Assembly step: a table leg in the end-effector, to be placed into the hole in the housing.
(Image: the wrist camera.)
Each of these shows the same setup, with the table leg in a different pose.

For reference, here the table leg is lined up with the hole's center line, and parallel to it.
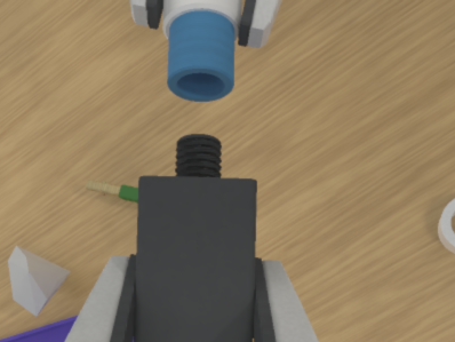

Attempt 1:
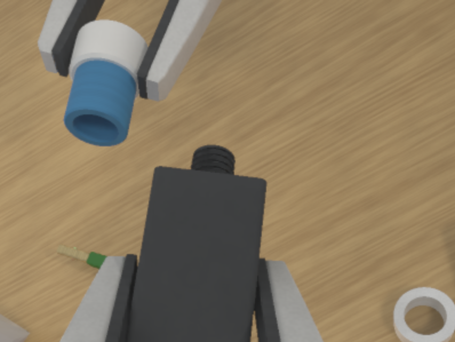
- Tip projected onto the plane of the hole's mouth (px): (215, 144)

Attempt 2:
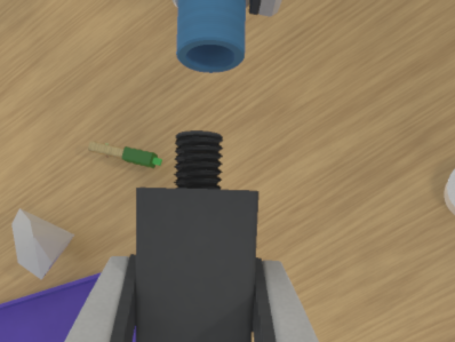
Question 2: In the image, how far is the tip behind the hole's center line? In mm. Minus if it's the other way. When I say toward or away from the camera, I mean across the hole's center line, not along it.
-4.1
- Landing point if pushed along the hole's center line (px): (201, 47)
